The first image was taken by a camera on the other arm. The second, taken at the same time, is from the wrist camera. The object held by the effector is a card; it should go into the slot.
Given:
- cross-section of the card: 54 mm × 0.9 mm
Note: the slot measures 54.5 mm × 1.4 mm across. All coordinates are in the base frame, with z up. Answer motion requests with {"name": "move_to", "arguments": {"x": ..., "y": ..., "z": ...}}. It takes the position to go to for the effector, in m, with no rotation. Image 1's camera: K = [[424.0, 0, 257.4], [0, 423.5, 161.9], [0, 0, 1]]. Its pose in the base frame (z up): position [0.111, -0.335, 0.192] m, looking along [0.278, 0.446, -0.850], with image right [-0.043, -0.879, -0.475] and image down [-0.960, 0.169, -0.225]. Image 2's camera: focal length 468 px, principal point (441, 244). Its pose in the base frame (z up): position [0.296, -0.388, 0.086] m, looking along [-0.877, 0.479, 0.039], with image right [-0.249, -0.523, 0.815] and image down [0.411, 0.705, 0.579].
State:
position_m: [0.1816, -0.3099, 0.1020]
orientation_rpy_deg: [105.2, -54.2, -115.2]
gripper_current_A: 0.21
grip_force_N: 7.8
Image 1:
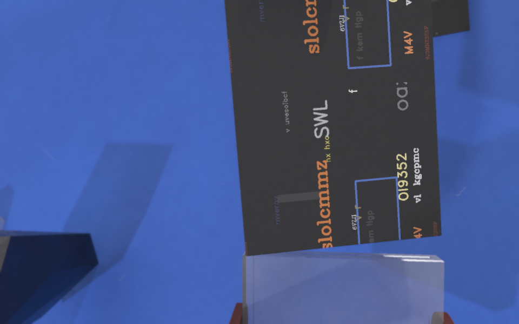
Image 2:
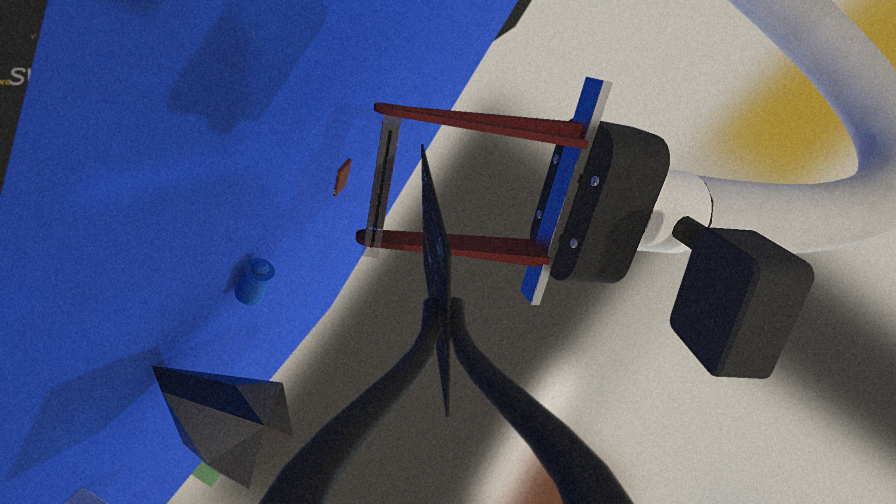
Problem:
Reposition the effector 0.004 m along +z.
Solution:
{"name": "move_to", "arguments": {"x": 0.1816, "y": -0.3099, "z": 0.1060}}
